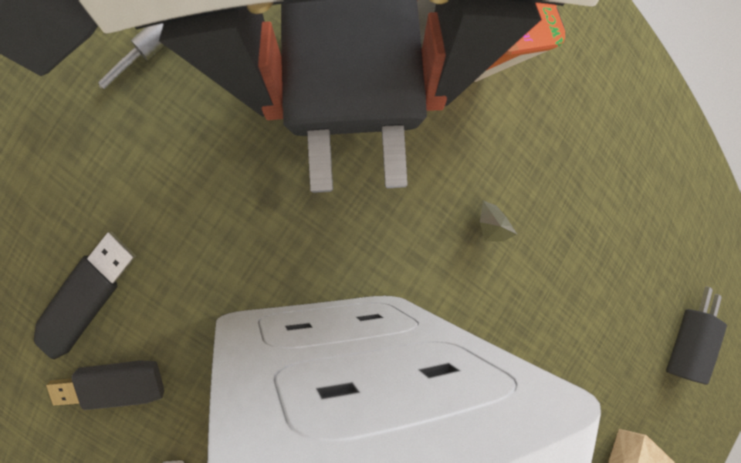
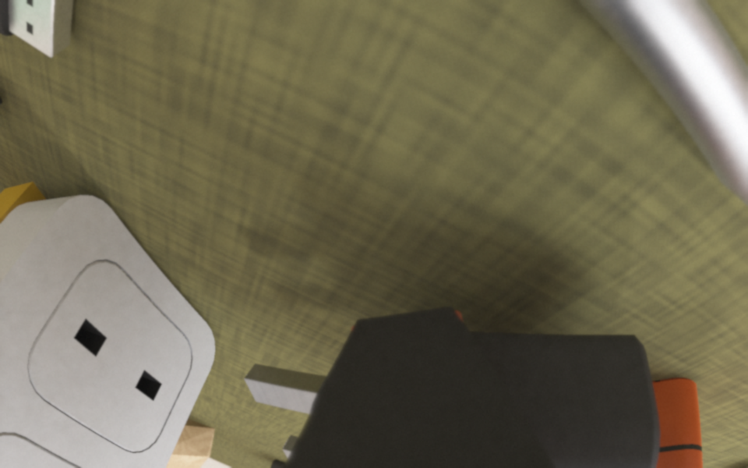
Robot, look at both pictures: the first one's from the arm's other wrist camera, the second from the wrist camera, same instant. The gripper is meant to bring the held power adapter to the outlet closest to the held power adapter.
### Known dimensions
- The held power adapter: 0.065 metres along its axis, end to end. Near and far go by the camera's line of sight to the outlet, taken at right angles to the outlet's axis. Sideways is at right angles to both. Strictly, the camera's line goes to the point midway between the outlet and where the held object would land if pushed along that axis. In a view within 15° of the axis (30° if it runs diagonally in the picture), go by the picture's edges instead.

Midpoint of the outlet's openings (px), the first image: [334, 322]
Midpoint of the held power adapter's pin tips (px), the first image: [359, 189]
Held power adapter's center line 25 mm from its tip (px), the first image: [354, 107]
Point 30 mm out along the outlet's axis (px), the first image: [328, 221]
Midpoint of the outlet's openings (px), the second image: [121, 363]
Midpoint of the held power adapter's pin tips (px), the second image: [272, 419]
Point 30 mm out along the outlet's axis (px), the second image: [210, 393]
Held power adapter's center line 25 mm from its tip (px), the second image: [391, 443]
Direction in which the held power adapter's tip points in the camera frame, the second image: [-0.93, 0.00, 0.36]
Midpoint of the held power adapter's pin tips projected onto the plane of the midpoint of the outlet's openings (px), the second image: [148, 380]
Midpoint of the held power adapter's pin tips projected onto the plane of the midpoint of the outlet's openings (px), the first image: [365, 317]

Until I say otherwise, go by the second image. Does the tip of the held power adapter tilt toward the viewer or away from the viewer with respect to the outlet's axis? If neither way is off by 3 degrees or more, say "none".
none

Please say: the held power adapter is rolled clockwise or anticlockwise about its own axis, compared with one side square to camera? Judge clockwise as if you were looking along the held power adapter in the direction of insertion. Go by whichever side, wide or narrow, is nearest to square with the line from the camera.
Clockwise

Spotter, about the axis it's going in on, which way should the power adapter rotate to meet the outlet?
Counterclockwise

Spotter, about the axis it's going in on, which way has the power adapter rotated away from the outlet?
Clockwise

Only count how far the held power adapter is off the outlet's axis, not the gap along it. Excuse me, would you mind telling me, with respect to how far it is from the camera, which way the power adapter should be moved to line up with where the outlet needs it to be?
Nearer the camera

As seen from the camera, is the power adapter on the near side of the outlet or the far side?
far

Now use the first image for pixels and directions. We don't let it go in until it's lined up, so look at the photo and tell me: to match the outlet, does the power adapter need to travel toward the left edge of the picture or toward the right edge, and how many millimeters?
Toward the left edge, 9.4 mm

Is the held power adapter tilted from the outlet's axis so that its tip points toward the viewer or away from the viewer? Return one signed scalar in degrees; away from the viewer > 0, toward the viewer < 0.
0

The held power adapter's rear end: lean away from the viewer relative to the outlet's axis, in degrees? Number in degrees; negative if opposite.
0
